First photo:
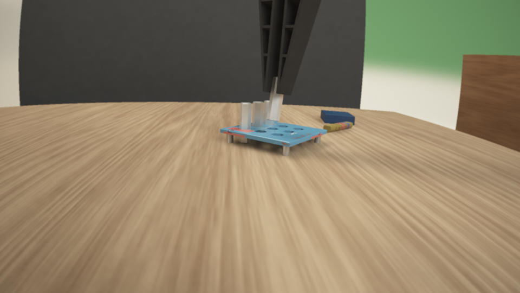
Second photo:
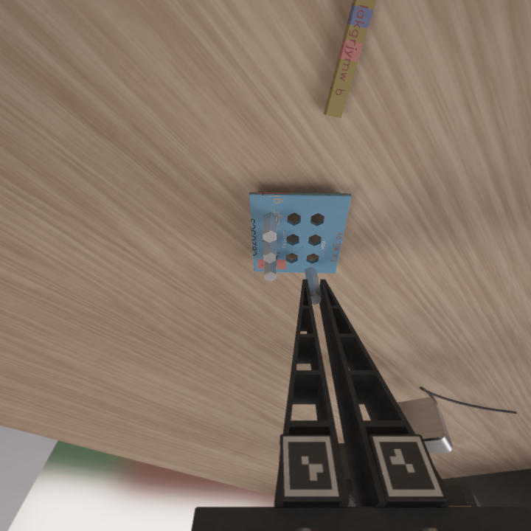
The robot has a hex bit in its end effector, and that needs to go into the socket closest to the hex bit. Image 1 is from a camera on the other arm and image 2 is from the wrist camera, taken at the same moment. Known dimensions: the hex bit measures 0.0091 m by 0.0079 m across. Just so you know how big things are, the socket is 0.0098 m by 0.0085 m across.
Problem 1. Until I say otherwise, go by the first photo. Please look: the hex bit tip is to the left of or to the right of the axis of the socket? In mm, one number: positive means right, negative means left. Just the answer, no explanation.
-3.8

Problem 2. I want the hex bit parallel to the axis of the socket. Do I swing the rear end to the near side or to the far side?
near side

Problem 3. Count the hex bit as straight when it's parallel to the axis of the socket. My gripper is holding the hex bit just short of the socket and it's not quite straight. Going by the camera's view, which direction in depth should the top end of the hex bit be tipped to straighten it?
Toward the camera

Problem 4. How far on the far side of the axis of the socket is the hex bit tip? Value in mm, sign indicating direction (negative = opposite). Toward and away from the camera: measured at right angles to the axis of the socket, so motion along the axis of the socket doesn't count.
-1.8
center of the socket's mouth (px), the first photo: (277, 134)
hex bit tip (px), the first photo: (272, 120)
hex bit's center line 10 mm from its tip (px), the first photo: (275, 106)
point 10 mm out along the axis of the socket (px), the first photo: (278, 120)
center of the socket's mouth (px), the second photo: (312, 258)
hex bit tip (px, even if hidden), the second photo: (310, 271)
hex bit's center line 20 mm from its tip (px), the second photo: (313, 289)
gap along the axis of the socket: 10.0 mm
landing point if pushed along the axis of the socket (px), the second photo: (309, 262)
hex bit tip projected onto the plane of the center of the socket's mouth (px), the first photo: (272, 134)
